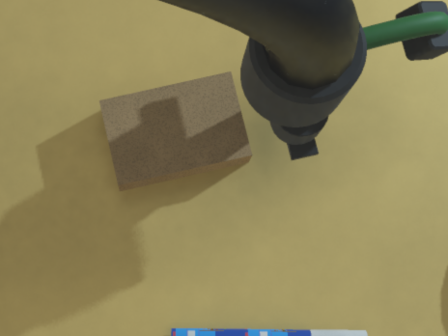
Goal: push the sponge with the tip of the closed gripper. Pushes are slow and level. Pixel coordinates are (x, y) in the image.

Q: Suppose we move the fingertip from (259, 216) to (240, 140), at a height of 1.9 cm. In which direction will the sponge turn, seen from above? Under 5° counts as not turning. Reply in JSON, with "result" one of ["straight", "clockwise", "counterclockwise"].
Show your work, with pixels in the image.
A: In the image, it goes mostly up.
The center of mass is at (174, 131).
The push's line passes right of the center of mass.
Pushing up, right of the center of mass, turns it counterclockwise.
Answer: {"result": "counterclockwise"}
